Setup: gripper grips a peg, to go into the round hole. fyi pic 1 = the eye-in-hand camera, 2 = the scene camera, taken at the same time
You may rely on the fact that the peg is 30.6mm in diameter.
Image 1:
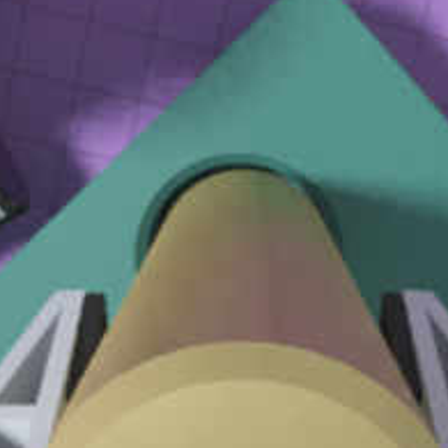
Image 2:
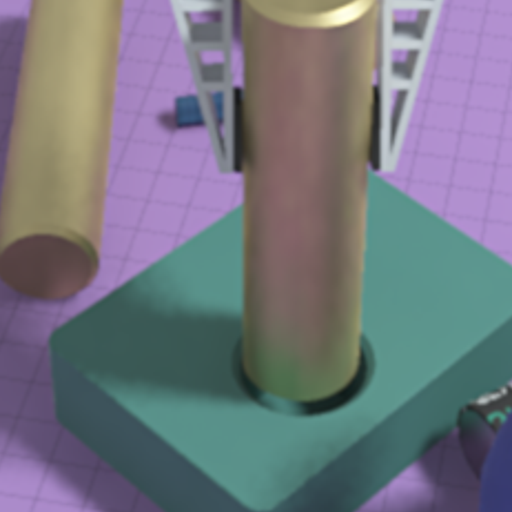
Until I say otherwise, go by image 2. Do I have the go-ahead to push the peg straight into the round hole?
Yes. It's lined up and straight, so guide it straight in.
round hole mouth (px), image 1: (239, 258)
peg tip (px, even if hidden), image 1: (244, 253)
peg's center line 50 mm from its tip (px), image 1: (244, 314)
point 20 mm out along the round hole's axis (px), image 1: (239, 279)
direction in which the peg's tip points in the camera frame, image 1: [0.00, -0.25, 0.97]
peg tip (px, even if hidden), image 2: (300, 361)
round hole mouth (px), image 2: (303, 361)
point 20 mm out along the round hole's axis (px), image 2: (304, 309)
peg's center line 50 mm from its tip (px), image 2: (303, 225)
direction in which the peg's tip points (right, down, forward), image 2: [-0.05, 0.76, 0.64]
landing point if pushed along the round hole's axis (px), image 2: (300, 364)
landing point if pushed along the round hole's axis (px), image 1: (244, 252)

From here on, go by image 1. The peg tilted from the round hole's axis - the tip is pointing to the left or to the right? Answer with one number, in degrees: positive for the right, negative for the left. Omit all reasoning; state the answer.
0

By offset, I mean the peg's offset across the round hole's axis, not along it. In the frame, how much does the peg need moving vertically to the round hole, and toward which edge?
1 mm, toward the bottom edge
